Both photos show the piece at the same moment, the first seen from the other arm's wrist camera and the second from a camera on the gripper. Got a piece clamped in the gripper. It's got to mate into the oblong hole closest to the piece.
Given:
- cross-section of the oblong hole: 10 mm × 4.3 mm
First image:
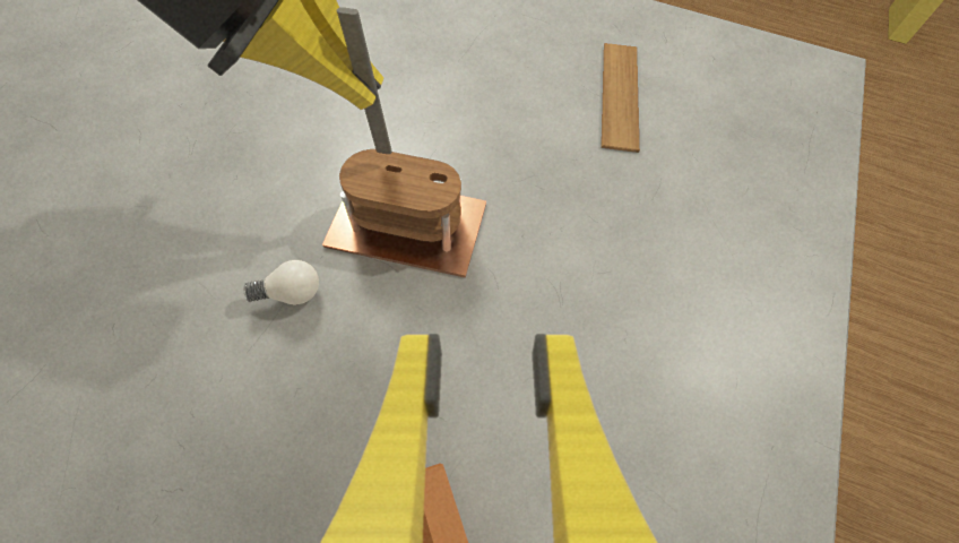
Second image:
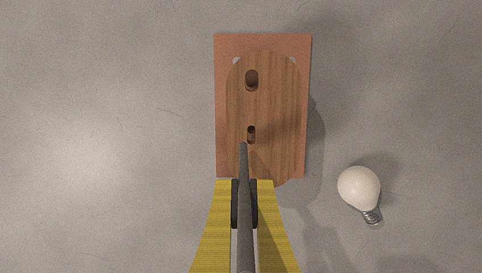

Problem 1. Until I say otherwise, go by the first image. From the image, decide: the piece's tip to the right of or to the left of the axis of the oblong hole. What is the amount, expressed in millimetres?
3 mm left
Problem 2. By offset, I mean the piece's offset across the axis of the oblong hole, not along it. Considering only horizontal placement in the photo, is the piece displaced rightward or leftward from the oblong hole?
It's displaced leftward.
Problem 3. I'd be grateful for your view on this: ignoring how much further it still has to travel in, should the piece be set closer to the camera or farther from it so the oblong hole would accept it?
closer
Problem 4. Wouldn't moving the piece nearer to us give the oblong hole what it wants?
Yes
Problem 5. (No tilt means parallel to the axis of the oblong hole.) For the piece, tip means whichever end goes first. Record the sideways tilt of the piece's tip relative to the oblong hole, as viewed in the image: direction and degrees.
Right, 2.6°
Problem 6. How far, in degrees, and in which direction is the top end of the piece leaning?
2.6° to the left
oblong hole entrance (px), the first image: [393, 168]
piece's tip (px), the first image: [384, 151]
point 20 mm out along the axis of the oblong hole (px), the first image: [389, 144]
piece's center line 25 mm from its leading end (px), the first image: [375, 119]
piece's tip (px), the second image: [243, 151]
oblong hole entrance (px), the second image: [251, 135]
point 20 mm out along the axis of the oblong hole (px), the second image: [251, 146]
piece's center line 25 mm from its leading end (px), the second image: [243, 171]
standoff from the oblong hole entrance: 9 mm
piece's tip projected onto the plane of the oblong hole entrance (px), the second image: [243, 145]
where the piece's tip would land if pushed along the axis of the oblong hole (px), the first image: [386, 162]
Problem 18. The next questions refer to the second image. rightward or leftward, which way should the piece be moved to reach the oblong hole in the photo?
rightward
